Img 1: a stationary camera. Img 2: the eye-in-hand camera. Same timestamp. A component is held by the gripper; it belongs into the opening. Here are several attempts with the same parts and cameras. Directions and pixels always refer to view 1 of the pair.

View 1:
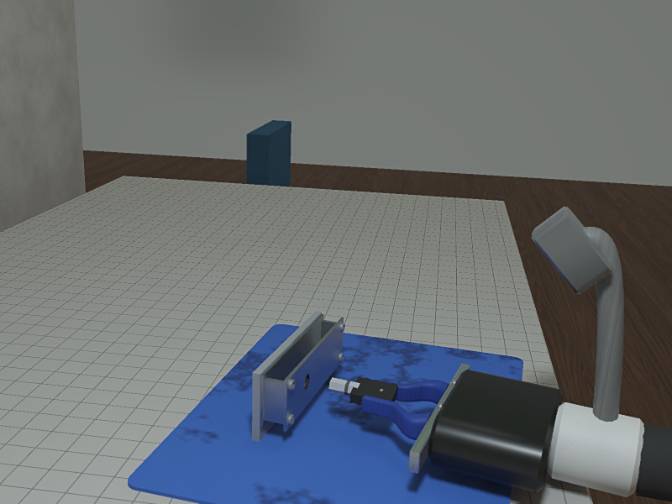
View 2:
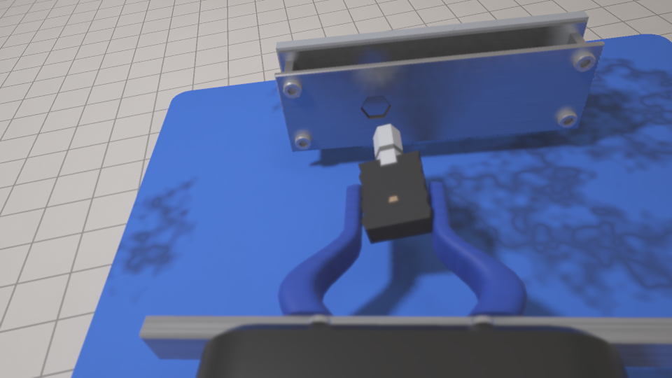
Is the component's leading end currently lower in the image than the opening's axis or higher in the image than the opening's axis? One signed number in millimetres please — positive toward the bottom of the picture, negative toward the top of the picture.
-1.2

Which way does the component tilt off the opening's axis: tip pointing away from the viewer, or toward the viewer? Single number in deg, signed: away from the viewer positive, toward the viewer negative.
-2

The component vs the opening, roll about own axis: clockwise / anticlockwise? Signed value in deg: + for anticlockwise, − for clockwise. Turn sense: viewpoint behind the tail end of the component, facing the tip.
10

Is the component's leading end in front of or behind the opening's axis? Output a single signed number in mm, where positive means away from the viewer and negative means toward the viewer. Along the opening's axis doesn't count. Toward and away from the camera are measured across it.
2.4
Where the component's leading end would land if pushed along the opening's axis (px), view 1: [308, 380]
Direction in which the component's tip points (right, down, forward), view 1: [-0.95, -0.15, 0.27]
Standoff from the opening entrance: 15.7 mm

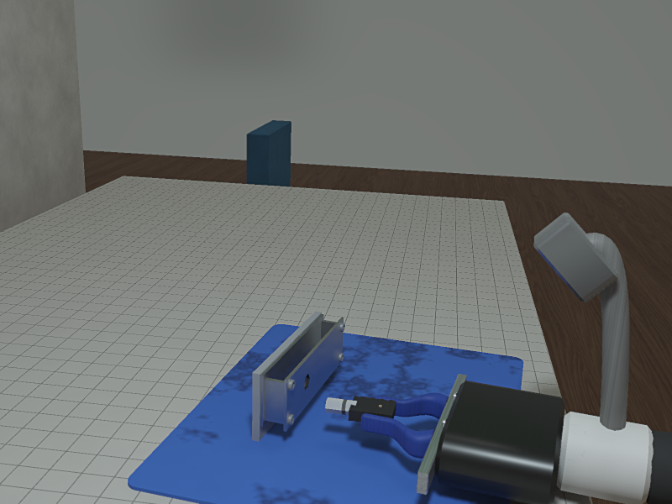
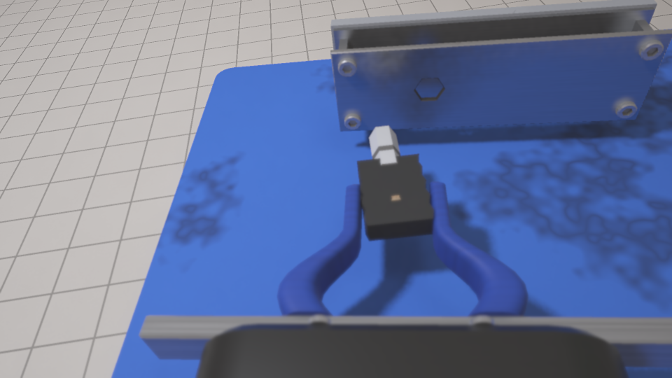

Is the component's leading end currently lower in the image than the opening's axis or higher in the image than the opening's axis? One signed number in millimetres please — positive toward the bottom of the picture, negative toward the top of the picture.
11.7

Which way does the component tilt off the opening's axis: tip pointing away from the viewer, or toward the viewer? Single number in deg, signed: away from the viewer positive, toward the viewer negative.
-6

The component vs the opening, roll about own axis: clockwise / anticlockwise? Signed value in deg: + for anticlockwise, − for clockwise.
0

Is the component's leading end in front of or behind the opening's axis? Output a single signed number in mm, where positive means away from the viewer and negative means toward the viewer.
-13.1
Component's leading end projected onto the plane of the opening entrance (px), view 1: [297, 399]
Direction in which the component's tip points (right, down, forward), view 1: [-0.98, -0.08, 0.19]
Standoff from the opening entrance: 19.8 mm

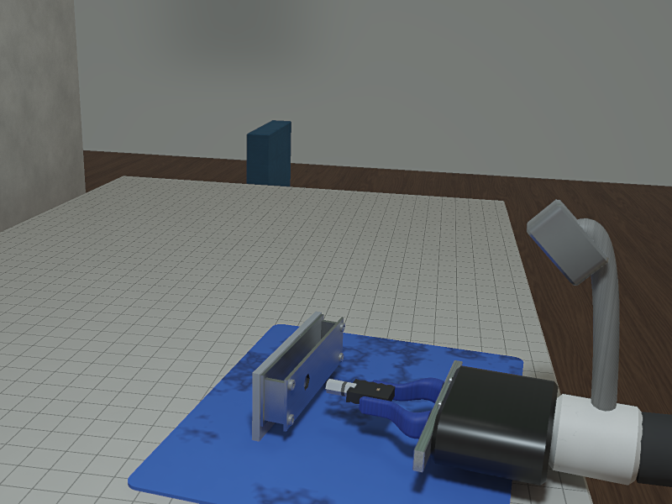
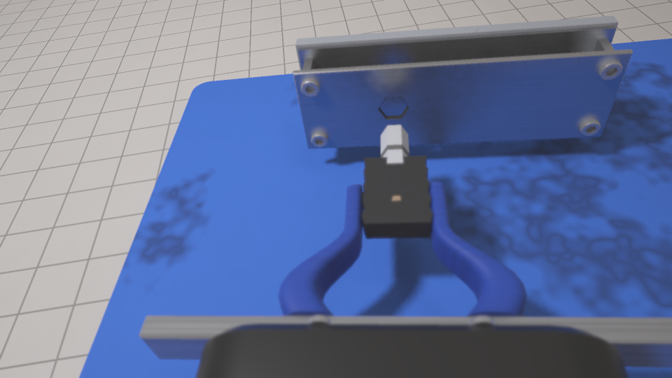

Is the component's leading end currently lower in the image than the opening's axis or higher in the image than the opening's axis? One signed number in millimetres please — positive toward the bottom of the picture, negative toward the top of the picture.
0.0

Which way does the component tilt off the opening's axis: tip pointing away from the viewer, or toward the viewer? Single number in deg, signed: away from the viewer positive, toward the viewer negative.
0

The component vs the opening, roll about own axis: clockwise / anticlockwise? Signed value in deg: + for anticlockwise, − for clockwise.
0

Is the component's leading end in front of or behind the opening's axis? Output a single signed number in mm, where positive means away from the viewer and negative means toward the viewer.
0.0
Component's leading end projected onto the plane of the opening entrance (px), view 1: [306, 381]
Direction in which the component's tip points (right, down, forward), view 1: [-0.95, -0.12, 0.30]
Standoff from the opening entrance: 14.3 mm
